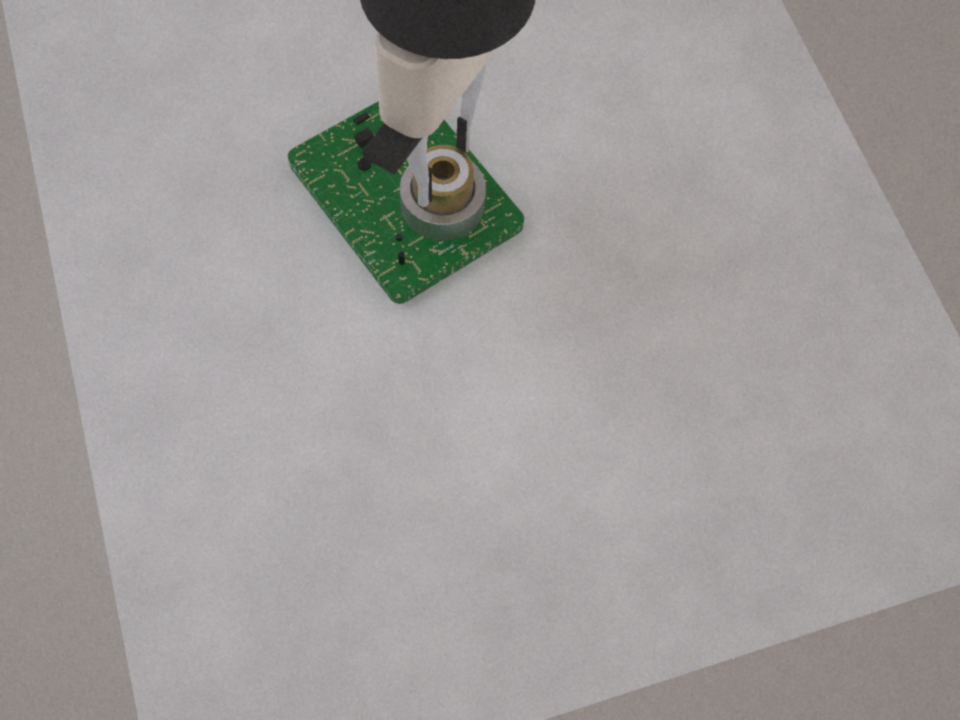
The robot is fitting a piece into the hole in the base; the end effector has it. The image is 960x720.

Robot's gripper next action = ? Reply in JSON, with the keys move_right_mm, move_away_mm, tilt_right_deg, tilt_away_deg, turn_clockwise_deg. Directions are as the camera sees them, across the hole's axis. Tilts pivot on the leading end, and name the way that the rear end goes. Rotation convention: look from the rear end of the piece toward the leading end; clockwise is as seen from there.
{"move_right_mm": 0.0, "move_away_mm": 0.0, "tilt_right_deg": 0, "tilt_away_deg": 0, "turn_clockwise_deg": 0}
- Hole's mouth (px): [442, 187]
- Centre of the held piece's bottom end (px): [442, 186]
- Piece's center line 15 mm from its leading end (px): [443, 170]
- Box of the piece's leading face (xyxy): [412, 161, 472, 212]
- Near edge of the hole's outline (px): [442, 213]
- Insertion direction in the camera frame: [-0.04, 0.41, 0.91]
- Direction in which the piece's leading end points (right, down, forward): [-0.04, 0.42, 0.91]
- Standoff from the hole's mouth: 0.0 cm
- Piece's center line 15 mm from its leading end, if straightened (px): [443, 170]
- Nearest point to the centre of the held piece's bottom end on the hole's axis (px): [442, 186]
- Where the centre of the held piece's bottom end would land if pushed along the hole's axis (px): [442, 187]
